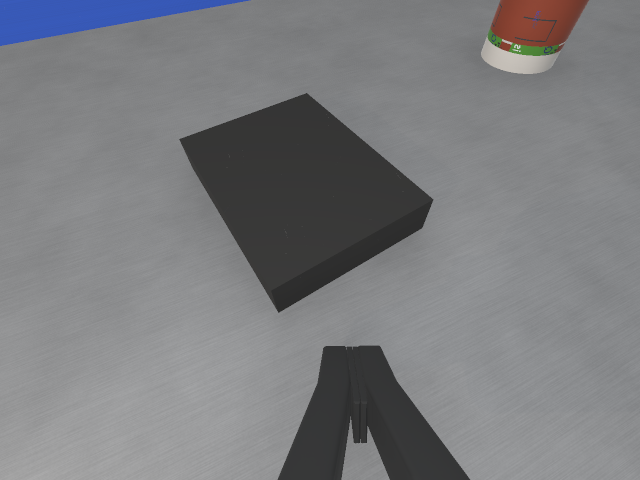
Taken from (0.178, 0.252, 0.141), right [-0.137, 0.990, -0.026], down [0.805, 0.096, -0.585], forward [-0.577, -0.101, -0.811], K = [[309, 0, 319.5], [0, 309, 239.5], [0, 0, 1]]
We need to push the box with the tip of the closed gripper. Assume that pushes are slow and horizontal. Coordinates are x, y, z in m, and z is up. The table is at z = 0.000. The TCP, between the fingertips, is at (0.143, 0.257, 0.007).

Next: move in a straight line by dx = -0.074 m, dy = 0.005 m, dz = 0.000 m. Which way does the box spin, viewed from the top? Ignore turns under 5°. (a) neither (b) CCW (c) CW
b

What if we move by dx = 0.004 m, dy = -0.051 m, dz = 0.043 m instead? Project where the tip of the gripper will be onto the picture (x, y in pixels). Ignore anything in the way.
(193, 318)
